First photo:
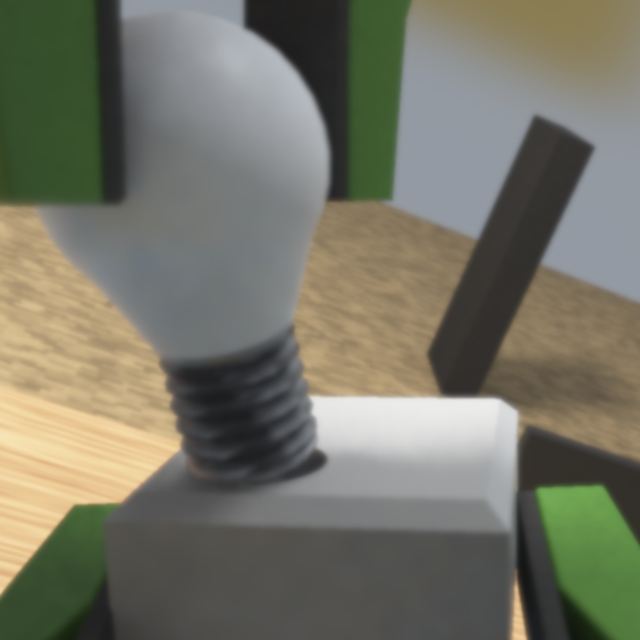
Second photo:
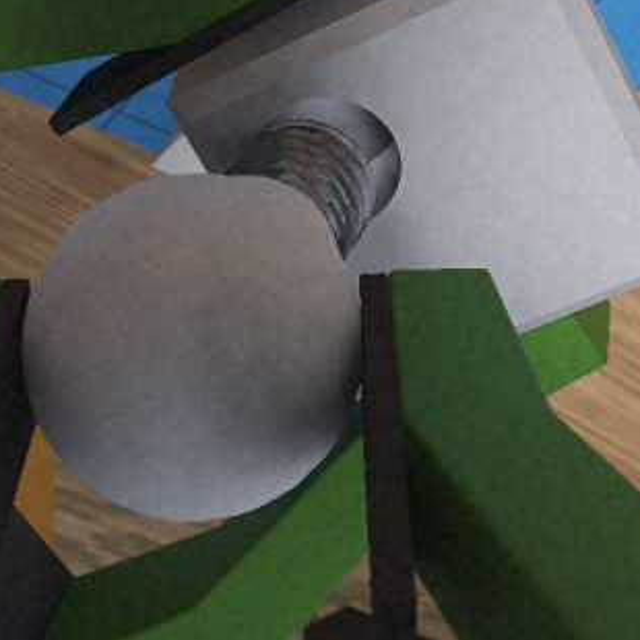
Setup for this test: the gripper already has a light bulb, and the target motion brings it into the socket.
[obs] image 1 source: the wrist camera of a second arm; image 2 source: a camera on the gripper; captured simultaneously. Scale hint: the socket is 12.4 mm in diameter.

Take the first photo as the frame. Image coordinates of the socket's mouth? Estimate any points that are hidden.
(258, 462)
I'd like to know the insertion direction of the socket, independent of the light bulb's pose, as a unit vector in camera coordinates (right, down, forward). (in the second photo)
[0.06, -0.36, 0.93]
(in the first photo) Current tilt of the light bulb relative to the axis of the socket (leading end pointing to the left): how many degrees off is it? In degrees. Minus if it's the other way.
-10
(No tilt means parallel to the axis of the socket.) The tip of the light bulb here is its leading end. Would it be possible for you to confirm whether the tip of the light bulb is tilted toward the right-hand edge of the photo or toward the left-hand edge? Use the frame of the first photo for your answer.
It is tilted toward the right-hand edge.
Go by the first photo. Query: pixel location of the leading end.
(254, 452)
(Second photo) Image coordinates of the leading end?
(310, 181)
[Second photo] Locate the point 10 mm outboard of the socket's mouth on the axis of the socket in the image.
(320, 221)
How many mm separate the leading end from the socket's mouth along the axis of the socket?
1.4 mm
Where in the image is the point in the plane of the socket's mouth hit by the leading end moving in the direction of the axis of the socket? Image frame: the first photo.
(255, 467)
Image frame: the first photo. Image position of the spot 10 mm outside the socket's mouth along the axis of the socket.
(253, 353)
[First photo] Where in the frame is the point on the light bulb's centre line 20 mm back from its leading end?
(200, 237)
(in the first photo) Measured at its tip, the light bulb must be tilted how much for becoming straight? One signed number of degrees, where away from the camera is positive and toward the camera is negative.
-10°
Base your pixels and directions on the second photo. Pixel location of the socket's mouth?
(327, 166)
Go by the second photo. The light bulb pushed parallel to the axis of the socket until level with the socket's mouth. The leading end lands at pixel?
(311, 174)
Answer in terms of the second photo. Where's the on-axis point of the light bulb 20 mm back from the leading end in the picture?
(225, 299)
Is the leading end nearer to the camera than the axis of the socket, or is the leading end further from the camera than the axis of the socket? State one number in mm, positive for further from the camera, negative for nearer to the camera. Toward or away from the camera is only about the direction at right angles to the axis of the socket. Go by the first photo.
-1.5
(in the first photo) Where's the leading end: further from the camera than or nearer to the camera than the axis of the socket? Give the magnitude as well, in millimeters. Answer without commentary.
1.5 mm nearer
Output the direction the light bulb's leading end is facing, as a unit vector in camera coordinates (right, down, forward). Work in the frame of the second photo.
[0.30, -0.34, 0.89]
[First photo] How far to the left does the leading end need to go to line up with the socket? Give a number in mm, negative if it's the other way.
-0.3
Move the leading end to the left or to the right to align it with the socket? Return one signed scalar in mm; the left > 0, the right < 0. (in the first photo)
-0.3
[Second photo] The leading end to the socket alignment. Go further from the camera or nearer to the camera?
nearer
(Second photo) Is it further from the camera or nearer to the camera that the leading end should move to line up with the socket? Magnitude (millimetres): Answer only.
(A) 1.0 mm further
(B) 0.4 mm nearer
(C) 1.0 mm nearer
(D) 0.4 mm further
C
